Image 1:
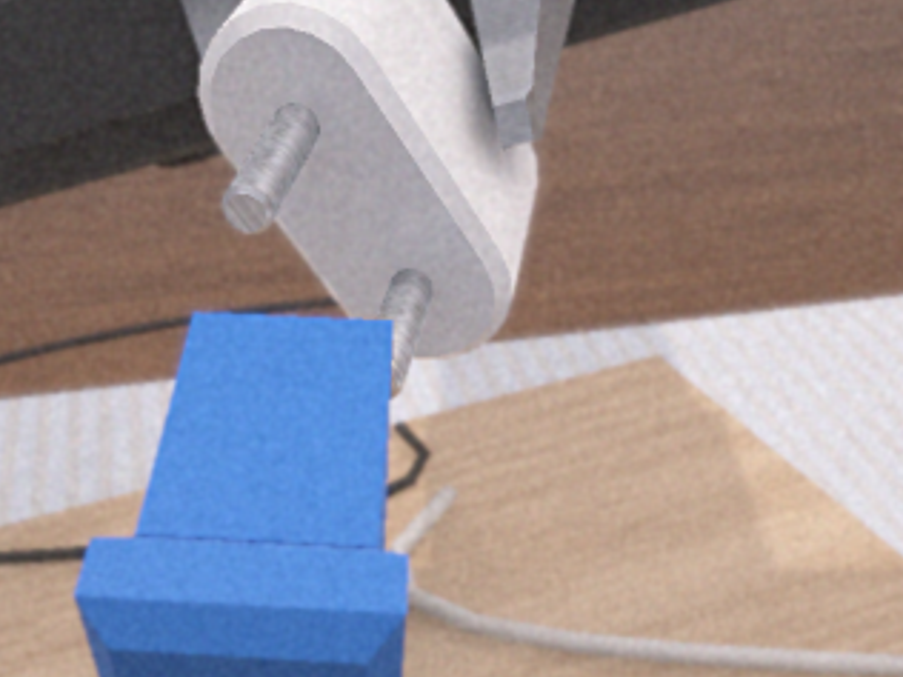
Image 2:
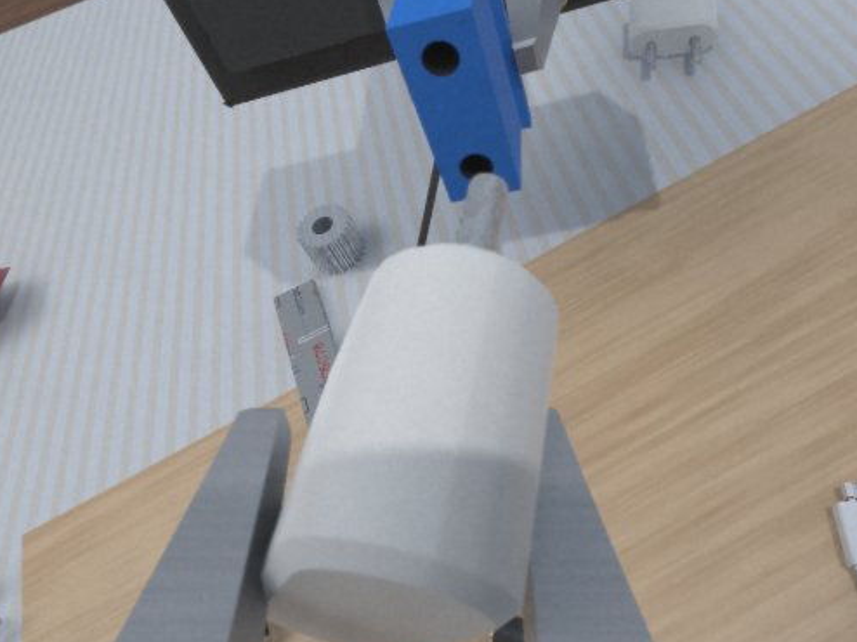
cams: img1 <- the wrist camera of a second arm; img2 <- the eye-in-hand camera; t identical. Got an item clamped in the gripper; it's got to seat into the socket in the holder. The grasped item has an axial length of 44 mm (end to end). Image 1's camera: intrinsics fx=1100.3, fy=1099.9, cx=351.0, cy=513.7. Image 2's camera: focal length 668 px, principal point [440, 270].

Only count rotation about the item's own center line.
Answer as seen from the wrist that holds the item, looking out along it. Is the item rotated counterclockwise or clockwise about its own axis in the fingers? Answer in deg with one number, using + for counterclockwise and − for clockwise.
-19
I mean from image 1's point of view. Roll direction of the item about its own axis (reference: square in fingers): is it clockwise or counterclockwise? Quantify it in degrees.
Counterclockwise, 19°
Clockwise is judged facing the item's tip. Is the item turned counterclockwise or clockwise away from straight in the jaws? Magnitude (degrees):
Counterclockwise, 19°
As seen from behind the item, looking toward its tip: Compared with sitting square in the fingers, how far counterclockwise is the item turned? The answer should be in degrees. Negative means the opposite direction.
-19
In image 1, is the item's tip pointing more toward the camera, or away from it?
Toward
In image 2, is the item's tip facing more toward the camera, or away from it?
Away
